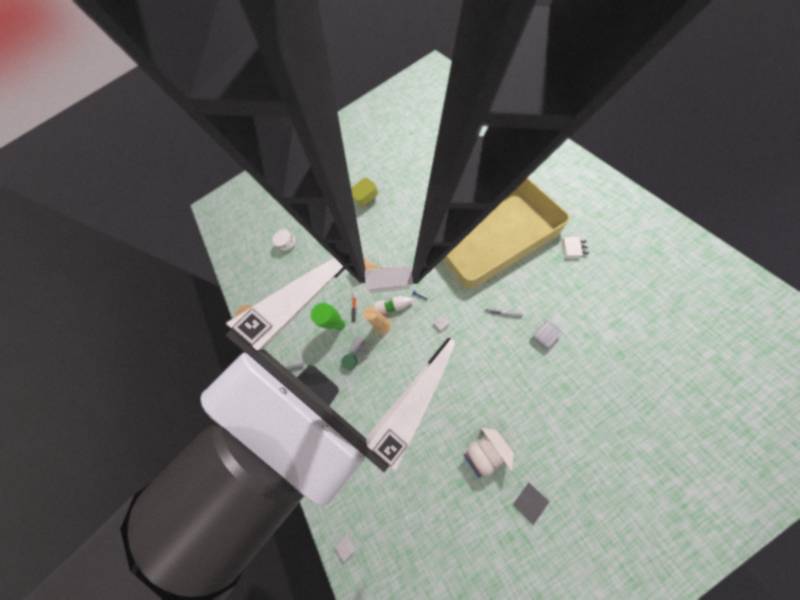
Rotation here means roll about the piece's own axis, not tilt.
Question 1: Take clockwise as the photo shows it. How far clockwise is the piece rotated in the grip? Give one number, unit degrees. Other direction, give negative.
-7.3

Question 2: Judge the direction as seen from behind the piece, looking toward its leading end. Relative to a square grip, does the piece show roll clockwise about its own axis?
no
